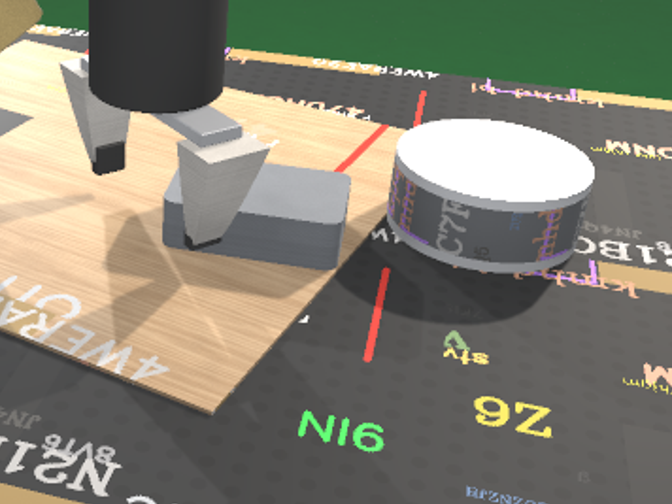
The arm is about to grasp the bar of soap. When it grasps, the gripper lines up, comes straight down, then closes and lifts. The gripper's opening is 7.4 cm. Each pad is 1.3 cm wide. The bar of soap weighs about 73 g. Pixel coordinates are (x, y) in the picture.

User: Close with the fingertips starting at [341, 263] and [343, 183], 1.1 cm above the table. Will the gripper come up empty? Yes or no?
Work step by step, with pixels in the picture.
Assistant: Way in: clear.
The fingers overlap it by 1.2 cm from their tips.
Width at the pads: 5.0 cm
Once gripped, the pads press on it about 5° from head-on.
Weight: about 73 g
Center of mass: [257, 209], 3.7 cm horizontally from the middle of where it's gripped
The pads can hold that.
Answer: No
